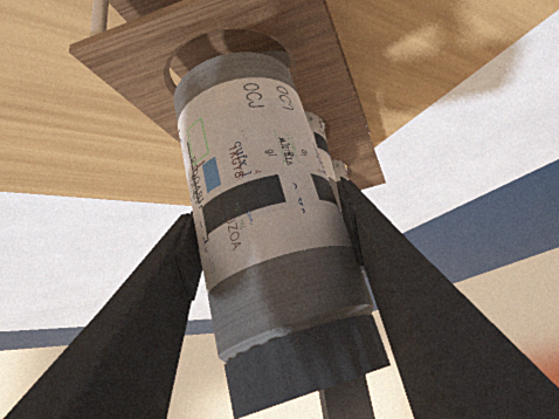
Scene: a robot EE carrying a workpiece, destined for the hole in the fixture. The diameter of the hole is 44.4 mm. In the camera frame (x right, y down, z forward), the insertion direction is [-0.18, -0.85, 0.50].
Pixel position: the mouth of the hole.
[232, 76]
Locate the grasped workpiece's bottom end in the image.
[233, 90]
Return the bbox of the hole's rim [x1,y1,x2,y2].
[170, 32, 291, 111]
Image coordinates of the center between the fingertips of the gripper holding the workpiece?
[271, 216]
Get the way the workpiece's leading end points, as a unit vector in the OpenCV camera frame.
[-0.29, -0.82, 0.49]
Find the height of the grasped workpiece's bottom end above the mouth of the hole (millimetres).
7.7
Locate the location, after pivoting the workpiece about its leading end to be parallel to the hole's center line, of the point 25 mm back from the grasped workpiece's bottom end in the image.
[241, 150]
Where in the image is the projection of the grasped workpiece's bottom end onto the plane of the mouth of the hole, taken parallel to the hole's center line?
[231, 73]
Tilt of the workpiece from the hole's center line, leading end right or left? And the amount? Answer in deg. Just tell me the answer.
6 degrees left
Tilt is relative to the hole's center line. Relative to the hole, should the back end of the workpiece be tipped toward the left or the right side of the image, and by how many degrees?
Toward the left side, 6 degrees
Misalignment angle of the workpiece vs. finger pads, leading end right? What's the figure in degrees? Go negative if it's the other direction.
-6
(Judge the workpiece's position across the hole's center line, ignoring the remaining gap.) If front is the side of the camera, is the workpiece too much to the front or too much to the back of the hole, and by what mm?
Too much to the front, 1.6 mm.
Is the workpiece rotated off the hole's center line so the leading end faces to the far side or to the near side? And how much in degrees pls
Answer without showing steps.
1 degree to the far side
